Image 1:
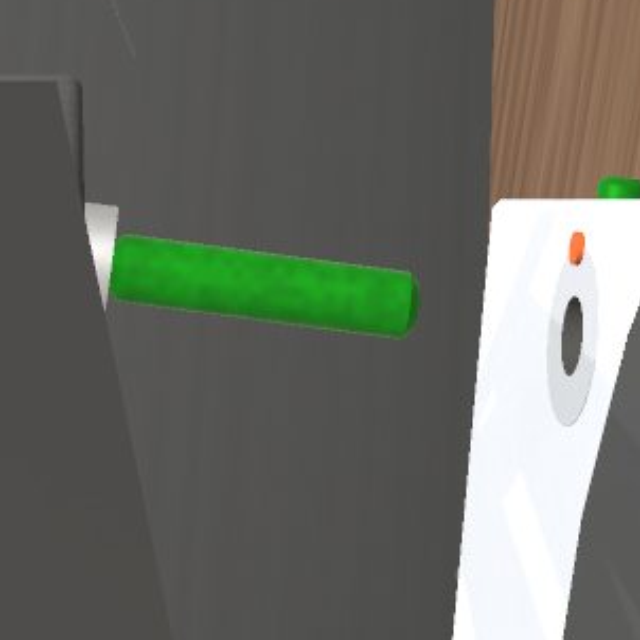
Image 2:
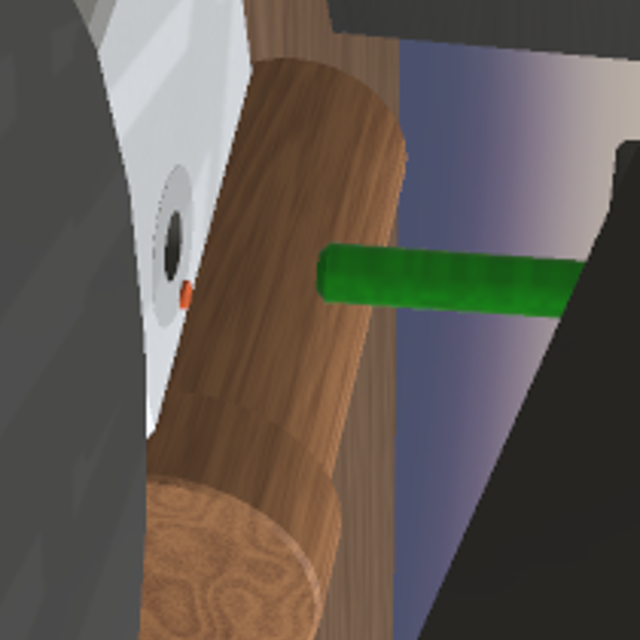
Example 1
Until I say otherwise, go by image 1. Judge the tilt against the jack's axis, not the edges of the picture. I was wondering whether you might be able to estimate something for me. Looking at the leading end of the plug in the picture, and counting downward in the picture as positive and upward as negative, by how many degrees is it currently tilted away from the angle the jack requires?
+2°

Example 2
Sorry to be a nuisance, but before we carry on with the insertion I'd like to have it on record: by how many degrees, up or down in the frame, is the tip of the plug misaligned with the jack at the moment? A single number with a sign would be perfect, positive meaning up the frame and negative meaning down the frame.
-2°

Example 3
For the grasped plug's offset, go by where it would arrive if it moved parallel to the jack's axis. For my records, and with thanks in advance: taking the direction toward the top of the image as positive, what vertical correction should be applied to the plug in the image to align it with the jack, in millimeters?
-0.8 mm

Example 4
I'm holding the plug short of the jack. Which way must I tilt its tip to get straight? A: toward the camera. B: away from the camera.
B

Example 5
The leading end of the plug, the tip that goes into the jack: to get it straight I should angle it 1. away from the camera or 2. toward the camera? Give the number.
1

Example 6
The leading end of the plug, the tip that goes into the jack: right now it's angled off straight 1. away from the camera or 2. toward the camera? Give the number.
2
